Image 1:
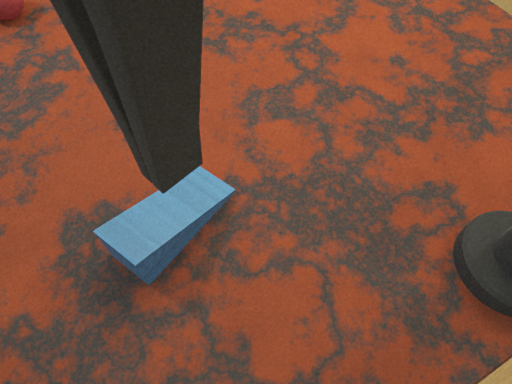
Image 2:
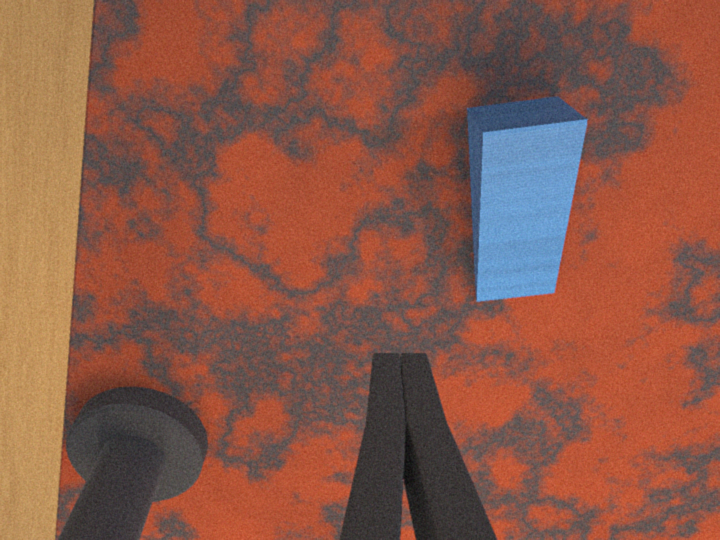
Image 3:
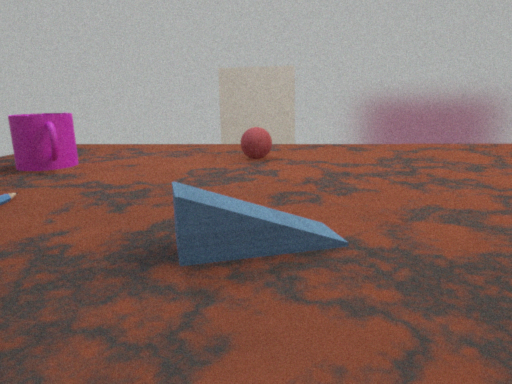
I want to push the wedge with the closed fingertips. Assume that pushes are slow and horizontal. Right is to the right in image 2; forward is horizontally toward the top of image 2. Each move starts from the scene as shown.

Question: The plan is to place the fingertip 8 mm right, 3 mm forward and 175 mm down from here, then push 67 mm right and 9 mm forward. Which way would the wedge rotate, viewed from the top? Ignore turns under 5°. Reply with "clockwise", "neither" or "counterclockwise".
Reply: clockwise

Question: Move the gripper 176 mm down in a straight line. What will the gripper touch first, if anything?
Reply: Nothing

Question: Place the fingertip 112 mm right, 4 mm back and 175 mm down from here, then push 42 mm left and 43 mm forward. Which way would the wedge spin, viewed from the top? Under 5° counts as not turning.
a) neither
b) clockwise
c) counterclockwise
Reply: c

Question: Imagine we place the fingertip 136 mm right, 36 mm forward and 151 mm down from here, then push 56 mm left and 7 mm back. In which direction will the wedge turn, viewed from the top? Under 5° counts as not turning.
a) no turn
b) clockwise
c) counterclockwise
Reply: c

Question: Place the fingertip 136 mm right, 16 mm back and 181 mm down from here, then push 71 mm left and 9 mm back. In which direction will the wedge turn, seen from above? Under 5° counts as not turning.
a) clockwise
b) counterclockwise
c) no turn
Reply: a

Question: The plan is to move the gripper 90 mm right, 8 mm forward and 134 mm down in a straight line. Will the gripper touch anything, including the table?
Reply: No.

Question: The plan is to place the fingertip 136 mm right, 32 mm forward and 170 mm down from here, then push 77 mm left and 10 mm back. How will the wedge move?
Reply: It slides, and turns counterclockwise by about 35° (seen from above).

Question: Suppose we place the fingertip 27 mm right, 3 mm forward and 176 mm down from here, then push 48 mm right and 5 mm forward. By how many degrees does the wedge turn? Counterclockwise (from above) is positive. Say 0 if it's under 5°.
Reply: -28

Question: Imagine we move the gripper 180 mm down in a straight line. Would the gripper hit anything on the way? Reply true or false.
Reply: false
